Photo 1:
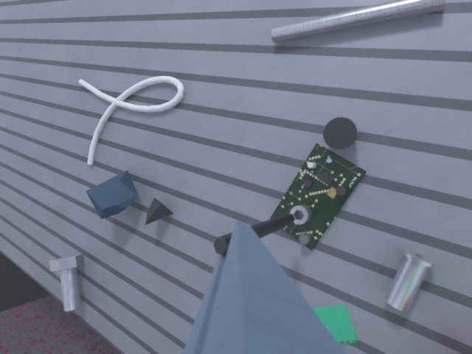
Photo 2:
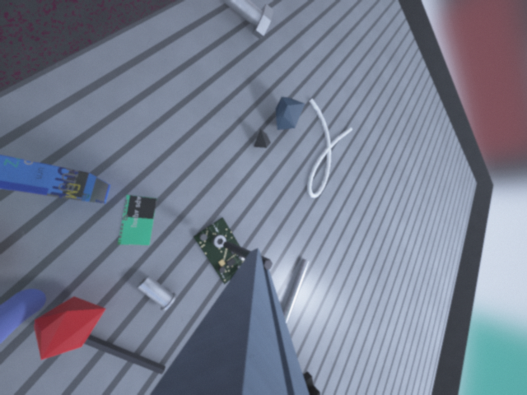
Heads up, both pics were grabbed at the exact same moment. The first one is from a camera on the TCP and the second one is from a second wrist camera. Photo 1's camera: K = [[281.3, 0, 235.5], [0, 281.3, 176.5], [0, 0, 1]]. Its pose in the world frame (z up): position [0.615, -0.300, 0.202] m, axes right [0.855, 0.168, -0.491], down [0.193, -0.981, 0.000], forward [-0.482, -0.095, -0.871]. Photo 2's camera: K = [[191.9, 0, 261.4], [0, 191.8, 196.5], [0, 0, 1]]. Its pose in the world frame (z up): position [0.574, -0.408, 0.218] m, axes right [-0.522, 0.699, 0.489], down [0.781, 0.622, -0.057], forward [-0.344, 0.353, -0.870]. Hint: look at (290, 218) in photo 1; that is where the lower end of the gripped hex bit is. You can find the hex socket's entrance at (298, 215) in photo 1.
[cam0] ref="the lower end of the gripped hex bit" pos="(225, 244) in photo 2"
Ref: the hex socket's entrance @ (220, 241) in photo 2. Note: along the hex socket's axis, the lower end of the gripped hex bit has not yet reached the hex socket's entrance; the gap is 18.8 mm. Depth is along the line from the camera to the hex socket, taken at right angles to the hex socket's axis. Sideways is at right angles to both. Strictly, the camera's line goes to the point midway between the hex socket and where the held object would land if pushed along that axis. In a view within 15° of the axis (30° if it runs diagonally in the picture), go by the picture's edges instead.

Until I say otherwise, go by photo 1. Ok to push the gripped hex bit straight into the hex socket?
Yes. It's lined up and straight, so slide it straight in.
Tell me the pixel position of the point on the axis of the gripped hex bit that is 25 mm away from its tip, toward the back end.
(275, 224)
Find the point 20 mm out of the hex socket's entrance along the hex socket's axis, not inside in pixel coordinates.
(289, 218)
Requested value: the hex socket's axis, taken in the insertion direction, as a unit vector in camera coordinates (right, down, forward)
[0.49, 0.00, 0.87]
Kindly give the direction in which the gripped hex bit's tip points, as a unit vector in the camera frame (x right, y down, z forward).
[0.49, 0.00, 0.87]
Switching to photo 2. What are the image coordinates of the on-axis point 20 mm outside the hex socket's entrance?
(226, 244)
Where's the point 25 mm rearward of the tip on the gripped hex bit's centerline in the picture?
(235, 248)
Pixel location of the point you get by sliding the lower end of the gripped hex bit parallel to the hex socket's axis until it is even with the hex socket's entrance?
(220, 241)
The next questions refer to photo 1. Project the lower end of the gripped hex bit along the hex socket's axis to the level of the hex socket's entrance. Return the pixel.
(298, 214)
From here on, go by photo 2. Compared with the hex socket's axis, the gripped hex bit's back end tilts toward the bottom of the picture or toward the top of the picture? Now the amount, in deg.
0°
